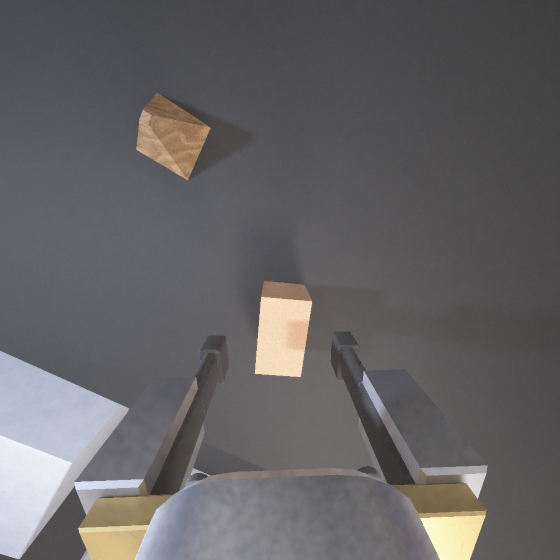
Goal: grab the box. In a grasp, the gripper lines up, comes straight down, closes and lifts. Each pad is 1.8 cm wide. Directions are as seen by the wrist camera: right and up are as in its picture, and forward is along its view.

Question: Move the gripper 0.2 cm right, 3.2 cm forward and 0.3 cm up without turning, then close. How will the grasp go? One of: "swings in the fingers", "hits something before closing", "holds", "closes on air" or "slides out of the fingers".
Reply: holds

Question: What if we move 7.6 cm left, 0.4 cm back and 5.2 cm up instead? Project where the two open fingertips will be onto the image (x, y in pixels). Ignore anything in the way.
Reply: (90, 260) and (197, 257)
